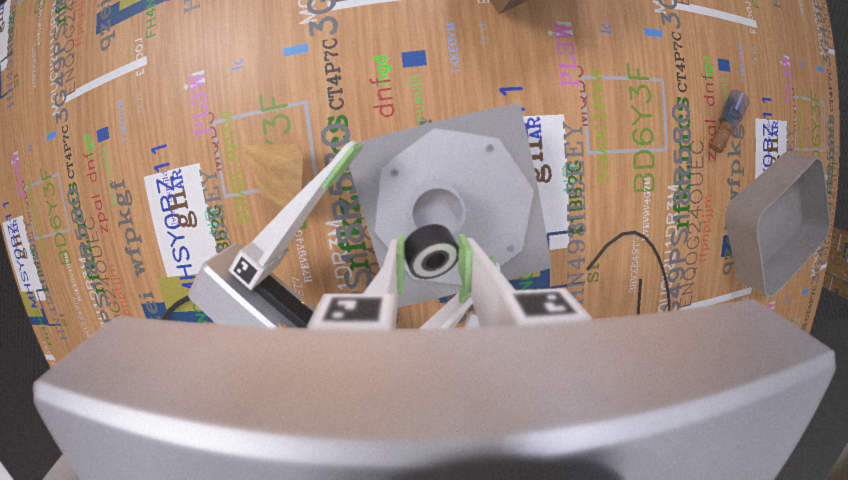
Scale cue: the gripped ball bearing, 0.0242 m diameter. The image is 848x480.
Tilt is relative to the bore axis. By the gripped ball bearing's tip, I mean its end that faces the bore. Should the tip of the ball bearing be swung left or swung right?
It should be swung right.
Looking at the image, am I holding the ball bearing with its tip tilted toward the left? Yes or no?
Yes
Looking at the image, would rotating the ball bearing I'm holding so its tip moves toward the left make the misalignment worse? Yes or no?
Yes
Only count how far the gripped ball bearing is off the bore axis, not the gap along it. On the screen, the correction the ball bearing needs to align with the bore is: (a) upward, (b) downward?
(a) upward
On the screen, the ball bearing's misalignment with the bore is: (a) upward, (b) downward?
(b) downward
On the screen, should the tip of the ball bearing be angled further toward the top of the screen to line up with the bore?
No
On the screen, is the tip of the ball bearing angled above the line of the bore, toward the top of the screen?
Yes
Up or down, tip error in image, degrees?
Up 27°
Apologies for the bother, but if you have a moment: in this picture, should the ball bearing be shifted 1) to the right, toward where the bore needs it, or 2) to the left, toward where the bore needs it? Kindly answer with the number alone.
1
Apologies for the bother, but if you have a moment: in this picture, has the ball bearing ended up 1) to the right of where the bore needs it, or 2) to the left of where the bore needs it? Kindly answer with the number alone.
2
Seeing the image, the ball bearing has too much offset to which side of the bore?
The left
